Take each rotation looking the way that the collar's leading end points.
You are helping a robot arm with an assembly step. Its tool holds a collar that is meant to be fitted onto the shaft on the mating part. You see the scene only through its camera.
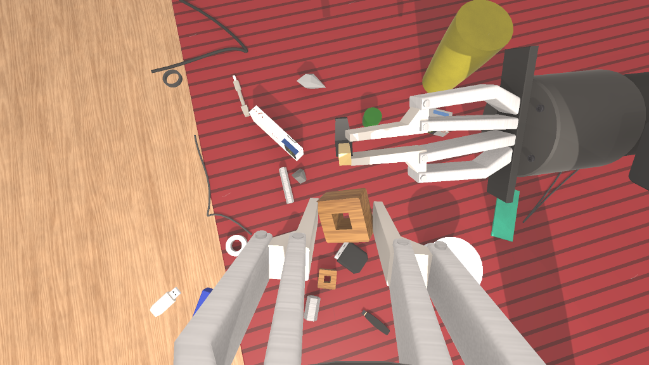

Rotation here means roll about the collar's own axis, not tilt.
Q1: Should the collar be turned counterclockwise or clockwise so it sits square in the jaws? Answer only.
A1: clockwise
